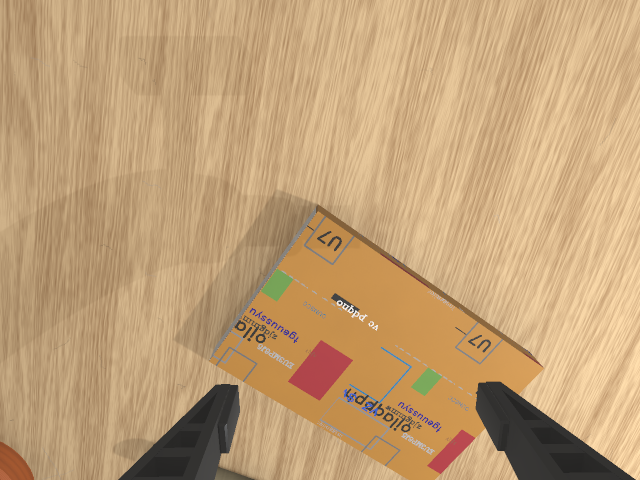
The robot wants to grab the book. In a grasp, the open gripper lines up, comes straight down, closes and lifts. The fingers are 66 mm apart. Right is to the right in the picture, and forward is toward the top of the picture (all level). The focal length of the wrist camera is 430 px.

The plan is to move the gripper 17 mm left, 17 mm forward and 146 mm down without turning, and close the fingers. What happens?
The fingers miss it, and close on air.

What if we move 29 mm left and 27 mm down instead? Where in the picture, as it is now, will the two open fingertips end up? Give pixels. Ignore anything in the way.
(167, 347) and (361, 345)

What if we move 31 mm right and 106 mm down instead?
(336, 267) and (464, 265)
